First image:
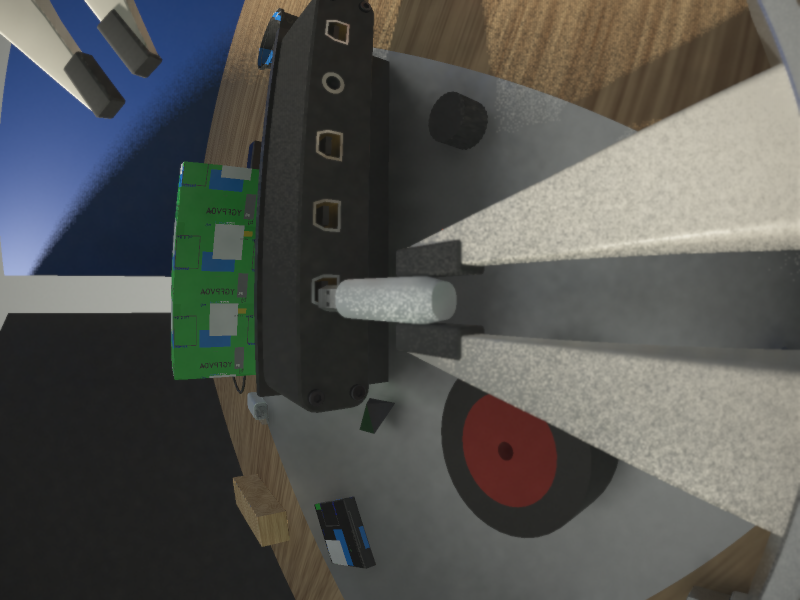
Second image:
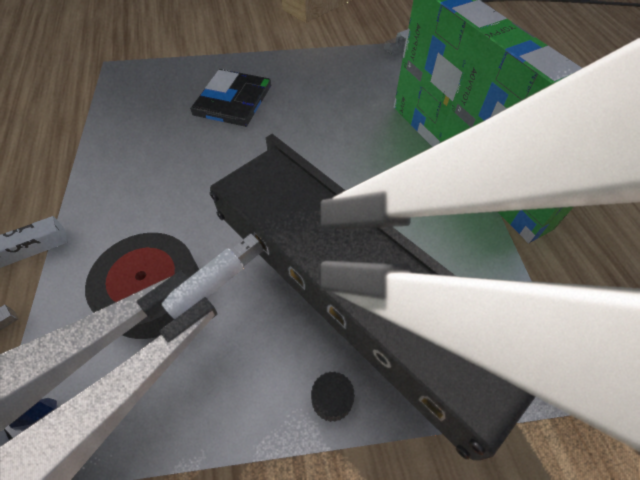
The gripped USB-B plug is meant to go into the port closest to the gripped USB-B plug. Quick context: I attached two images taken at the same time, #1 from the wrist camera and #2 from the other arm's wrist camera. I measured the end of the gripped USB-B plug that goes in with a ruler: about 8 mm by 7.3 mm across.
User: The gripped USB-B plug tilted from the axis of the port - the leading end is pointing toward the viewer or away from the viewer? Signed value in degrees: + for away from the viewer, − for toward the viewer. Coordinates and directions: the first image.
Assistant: -7
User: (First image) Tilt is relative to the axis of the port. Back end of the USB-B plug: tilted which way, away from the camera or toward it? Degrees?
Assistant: Away from the camera, 7°
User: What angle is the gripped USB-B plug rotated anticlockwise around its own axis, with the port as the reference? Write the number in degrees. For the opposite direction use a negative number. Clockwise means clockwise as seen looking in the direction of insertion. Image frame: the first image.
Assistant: 0
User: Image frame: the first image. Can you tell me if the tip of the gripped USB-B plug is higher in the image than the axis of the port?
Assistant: No
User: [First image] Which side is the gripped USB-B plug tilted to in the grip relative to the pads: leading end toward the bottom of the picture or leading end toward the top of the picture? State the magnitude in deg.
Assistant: Up, 1 degree
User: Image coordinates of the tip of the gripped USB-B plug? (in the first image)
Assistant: [328, 298]
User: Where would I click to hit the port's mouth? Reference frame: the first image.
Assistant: [325, 291]
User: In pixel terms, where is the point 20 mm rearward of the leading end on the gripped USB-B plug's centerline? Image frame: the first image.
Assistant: [366, 299]
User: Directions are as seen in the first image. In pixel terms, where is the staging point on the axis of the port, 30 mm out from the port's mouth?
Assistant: [377, 288]
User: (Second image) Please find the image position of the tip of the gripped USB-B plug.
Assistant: [256, 241]
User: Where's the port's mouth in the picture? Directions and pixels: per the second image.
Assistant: [260, 242]
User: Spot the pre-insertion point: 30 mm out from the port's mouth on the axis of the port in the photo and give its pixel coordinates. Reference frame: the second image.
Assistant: [205, 283]
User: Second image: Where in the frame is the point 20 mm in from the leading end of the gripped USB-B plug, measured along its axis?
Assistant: [221, 269]
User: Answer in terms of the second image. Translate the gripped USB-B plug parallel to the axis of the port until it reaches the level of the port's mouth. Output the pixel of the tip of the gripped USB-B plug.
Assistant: [257, 240]
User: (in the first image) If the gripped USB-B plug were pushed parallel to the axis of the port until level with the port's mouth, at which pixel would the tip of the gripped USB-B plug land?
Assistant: [327, 298]
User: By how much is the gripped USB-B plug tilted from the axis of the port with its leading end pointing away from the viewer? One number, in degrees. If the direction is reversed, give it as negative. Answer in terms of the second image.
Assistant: -6
